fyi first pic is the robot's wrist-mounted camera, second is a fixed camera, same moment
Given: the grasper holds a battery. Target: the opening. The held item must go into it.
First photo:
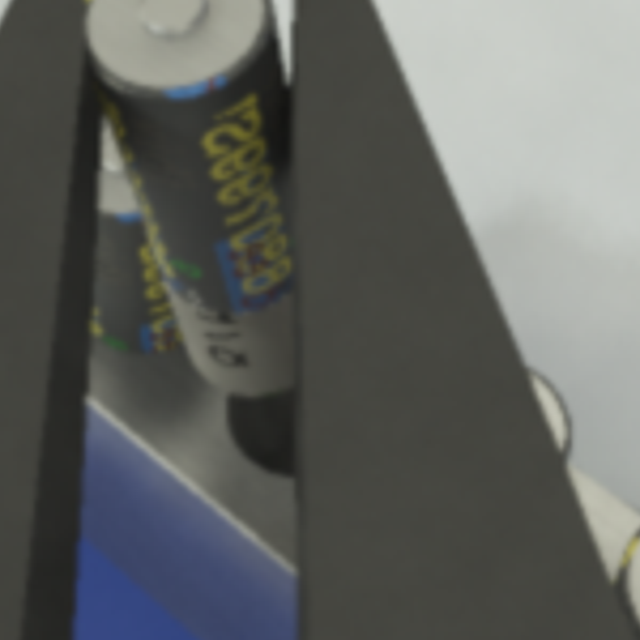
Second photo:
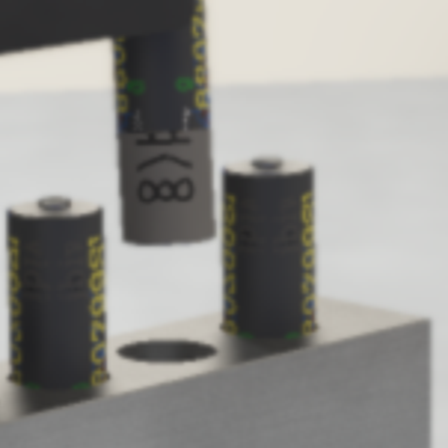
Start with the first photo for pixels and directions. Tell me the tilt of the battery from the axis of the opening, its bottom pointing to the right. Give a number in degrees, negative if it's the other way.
6

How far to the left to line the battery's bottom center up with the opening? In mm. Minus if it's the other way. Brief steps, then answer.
Bottom at [259, 329], opening at [298, 409]
Gap along the axis ≈ 16.3 mm
Pushed straight in, it lands at [263, 406]
Its miss has a component of 34.8 px to the left
Scale that way ≈ 9.55 px/mm
Offset = 34.8 / 9.55 = 3.6 mm
Answer: -3.6

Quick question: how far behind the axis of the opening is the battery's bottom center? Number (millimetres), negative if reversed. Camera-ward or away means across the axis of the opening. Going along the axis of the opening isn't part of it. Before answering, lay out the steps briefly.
The first photo: bottom at [259, 329], opening at [298, 409]
The second photo: bottom at [169, 241], opening at [166, 351]
Let g be the gap along the axis, d the offset away from the first photo's camera, and s the offset to the right in the first photo
s ≈ -3.6 mm
In the first photo it looks 7.6 mm out along the axis: 0.45 g + 0.89 d + 0.02 s = 7.6
In the second photo it looks 16.7 mm out along the axis: 0.97 g - 0.01 d - 0.24 s = 16.7
Solving: g = 16.3 mm, d = 0.4 mm
Answer: 0.4

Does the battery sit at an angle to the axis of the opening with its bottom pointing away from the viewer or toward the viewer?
away
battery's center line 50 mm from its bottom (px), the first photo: [175, 14]
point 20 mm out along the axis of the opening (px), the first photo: [297, 313]
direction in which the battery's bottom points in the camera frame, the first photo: [0.12, 0.58, 0.81]
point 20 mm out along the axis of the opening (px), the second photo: [164, 222]
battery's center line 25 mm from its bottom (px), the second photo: [160, 77]
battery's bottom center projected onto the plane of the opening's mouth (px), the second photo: [170, 345]
